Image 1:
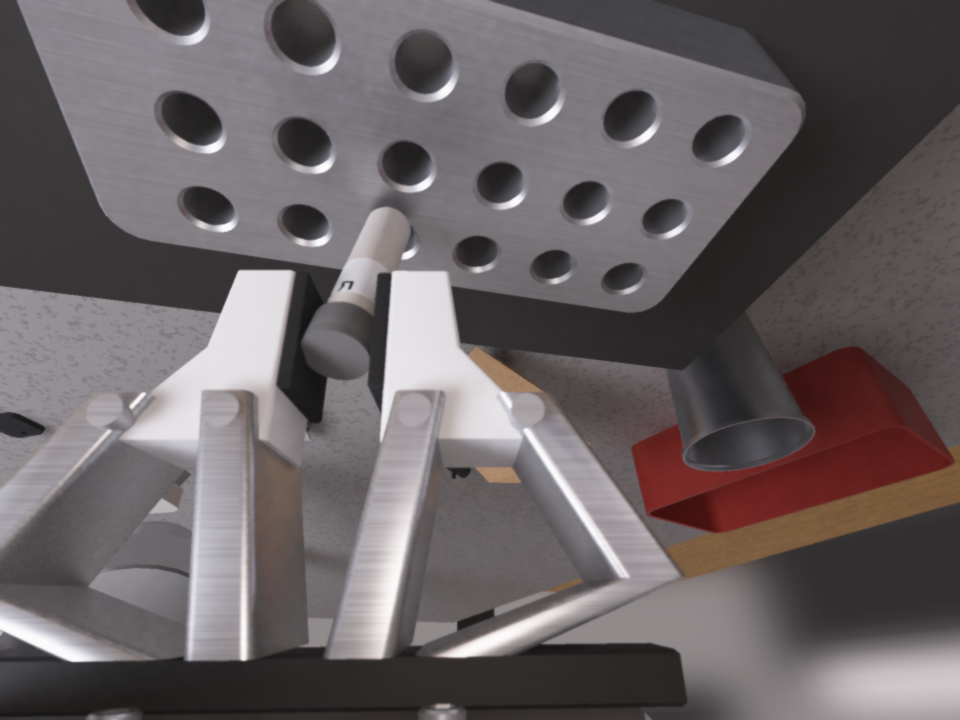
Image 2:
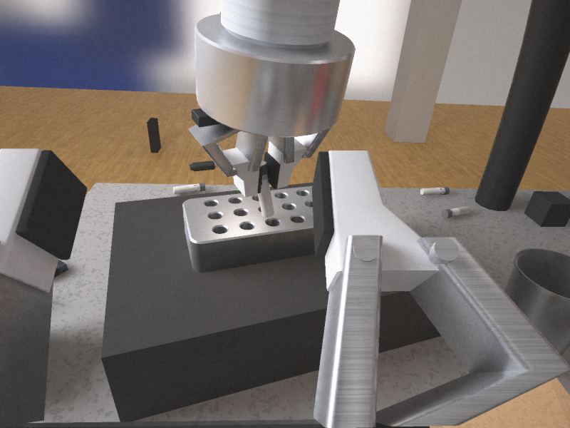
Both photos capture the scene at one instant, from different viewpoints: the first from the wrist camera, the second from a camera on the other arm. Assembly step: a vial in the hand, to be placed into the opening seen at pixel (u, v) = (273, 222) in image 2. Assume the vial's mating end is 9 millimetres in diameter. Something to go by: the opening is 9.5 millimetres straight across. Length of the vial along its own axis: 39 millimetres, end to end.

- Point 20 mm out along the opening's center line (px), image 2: x=274, y=197
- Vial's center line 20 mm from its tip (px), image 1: x=365, y=283
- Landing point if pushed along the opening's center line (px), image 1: x=390, y=216
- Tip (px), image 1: x=389, y=225
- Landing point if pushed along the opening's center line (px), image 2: x=268, y=217
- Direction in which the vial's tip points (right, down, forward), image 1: [0.09, -0.70, 0.70]

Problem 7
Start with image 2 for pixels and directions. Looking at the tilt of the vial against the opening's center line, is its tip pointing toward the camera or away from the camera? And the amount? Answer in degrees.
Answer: Toward, 4 degrees

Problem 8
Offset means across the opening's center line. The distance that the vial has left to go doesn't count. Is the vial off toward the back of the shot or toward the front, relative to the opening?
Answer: Toward the back
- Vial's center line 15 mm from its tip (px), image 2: x=264, y=195
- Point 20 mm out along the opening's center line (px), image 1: x=389, y=310
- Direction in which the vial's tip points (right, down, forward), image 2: [0.15, 0.88, 0.45]
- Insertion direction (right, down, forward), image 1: [-0.05, -0.82, 0.58]
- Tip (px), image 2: x=268, y=214
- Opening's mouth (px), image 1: x=394, y=241

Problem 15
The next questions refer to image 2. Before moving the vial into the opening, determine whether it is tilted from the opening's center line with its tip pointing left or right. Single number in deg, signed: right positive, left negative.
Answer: 12

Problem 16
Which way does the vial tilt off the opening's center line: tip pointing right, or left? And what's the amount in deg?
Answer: Right, 12 degrees

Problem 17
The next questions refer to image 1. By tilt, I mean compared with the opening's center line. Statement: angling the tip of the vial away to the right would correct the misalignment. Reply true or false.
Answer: false

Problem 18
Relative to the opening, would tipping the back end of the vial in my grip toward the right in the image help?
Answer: Yes

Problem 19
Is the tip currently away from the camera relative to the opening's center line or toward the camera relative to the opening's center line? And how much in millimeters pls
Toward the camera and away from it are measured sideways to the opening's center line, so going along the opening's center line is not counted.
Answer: Toward, 6.4 mm

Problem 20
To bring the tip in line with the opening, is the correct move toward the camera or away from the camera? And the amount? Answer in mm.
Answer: Away, 6.4 mm
